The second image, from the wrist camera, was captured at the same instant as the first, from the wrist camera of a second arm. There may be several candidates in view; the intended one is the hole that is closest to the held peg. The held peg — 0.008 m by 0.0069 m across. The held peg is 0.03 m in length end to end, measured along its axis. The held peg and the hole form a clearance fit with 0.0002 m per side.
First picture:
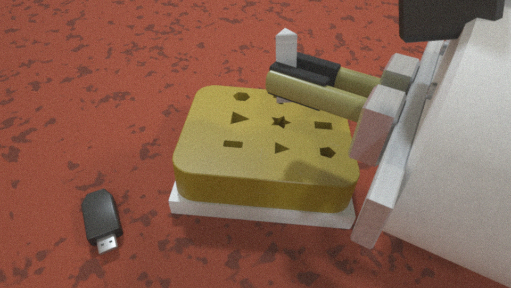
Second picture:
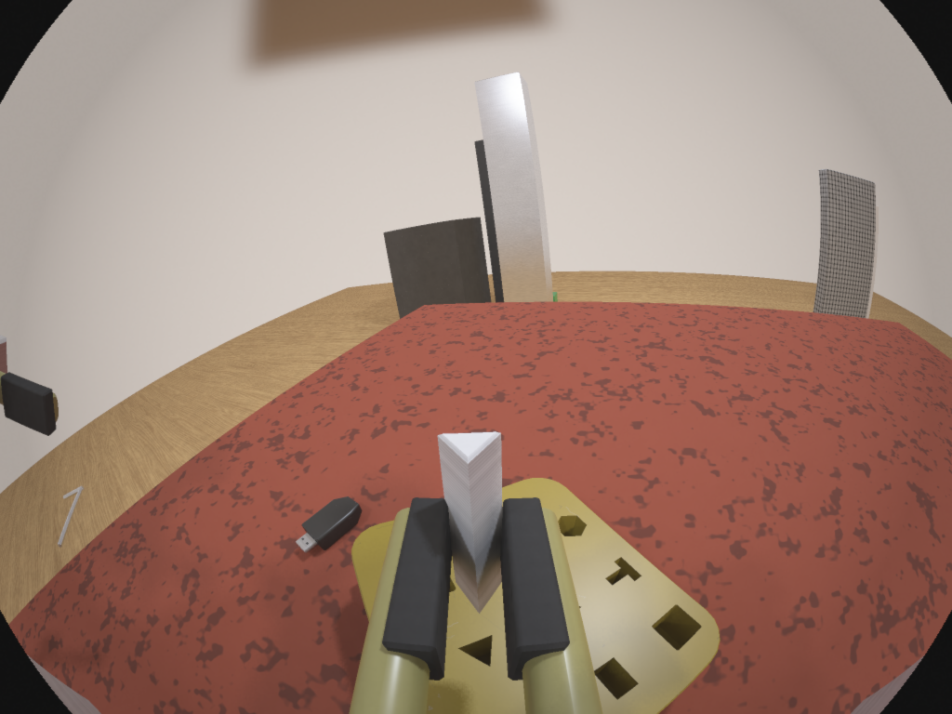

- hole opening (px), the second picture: (480, 649)
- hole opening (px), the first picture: (280, 148)
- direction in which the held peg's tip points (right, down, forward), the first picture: [0.05, 0.76, 0.65]

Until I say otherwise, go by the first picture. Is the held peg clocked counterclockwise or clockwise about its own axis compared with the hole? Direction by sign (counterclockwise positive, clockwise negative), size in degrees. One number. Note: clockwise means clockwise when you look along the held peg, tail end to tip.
-26

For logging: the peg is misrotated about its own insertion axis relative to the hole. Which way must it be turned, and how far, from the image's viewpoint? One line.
counterclockwise 26 degrees
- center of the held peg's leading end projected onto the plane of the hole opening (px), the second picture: (479, 647)
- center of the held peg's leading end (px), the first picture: (285, 100)
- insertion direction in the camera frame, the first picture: [-0.06, 0.75, 0.66]

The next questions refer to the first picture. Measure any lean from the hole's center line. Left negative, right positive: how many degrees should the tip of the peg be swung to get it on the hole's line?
-6°

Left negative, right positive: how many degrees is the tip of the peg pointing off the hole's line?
6°
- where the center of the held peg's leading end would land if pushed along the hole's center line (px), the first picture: (278, 148)
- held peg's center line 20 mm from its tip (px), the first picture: (285, 57)
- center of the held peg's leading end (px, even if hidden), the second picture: (479, 593)
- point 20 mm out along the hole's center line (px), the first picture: (284, 115)
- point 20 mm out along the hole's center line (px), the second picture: (480, 615)
